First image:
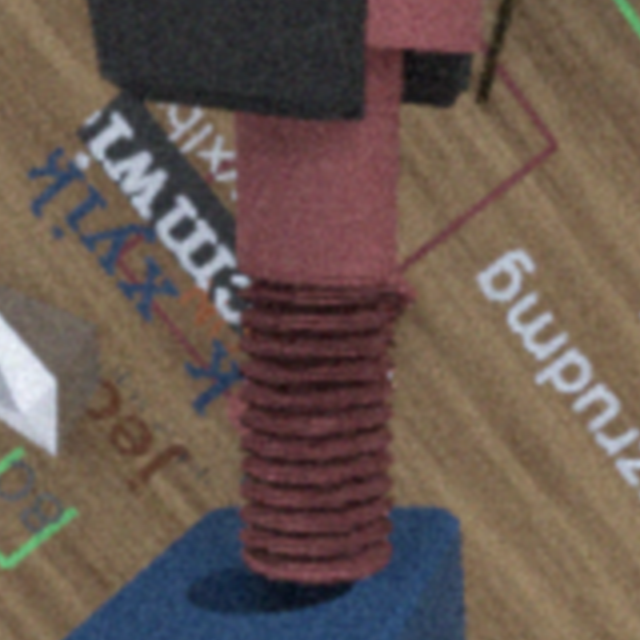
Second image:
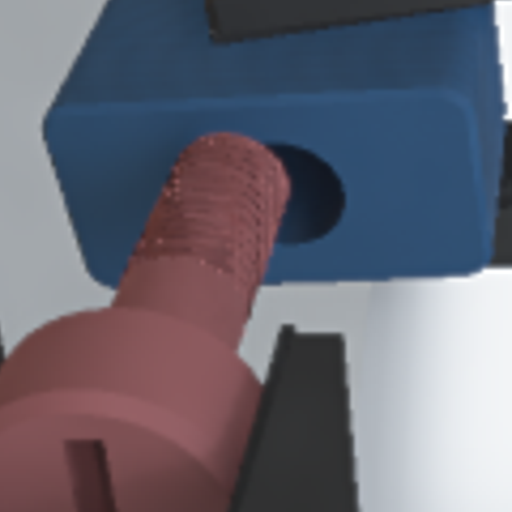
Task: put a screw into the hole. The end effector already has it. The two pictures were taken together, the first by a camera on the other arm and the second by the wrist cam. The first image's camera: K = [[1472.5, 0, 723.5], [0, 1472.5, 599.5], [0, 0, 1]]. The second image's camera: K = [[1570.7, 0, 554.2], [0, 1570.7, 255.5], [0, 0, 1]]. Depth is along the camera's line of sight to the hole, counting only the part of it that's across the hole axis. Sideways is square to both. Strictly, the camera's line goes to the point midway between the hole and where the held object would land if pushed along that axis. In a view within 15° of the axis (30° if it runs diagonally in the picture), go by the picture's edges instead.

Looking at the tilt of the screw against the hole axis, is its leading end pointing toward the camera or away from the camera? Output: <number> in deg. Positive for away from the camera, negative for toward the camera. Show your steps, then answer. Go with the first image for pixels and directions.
If it were straight, the screw would be seen about 72° from end-on
It's seen about 70° from end-on
Its back end leans 72 - 70 = 2° toward the camera, so its leading end points away from the camera
Answer: 2
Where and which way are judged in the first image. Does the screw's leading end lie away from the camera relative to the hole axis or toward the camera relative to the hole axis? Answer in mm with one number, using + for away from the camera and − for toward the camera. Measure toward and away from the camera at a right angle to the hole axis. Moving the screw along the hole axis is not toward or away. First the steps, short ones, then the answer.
The first image: leading end at (316, 559), hole at (271, 586)
The second image: leading end at (231, 181), hole at (283, 195)
Let g be the gap along the axis, d the offset away from the first image's camera, and s the offset to the right in the first image
s ≈ 3.6 mm
In the first image it looks 1.8 mm out along the axis: 0.95 g + 0.32 d - 0.01 s = 1.8
In the second image it looks -5.3 mm across the axis (right is positive): -0.77 d - 0.64 s = -5.3
Solving: g = 0.6 mm, d = 3.9 mm
Answer: 3.9
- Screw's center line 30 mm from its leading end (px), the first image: (318, 177)
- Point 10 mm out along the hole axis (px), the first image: (259, 461)
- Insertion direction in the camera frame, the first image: [-0.01, 0.94, 0.34]
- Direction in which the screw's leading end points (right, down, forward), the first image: [-0.10, 0.93, 0.36]
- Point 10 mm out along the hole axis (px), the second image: (265, 254)
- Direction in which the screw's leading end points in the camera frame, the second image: [0.02, -0.53, 0.85]
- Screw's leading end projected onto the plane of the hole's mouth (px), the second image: (232, 178)
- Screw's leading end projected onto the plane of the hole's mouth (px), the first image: (317, 567)
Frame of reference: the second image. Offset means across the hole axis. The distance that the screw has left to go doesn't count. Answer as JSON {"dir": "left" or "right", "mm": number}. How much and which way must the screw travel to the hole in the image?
{"dir": "right", "mm": 5.4}
